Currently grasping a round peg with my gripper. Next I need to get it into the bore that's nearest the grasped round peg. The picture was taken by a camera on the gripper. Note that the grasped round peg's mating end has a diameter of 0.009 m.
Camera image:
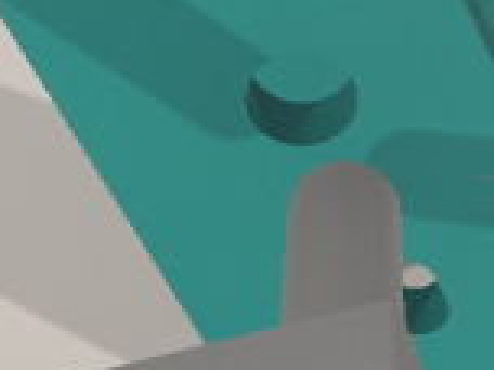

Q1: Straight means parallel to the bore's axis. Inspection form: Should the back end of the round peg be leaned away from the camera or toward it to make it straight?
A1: The back end should be leaned 9.4° away from the camera.
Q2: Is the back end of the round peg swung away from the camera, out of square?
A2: No
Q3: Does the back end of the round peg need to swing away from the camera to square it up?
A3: Yes
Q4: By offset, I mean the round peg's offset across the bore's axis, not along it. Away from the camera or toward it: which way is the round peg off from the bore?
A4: away
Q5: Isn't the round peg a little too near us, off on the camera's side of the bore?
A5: No
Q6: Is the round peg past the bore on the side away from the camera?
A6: Yes
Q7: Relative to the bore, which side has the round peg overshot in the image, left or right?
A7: Right
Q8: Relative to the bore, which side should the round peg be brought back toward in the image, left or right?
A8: Left
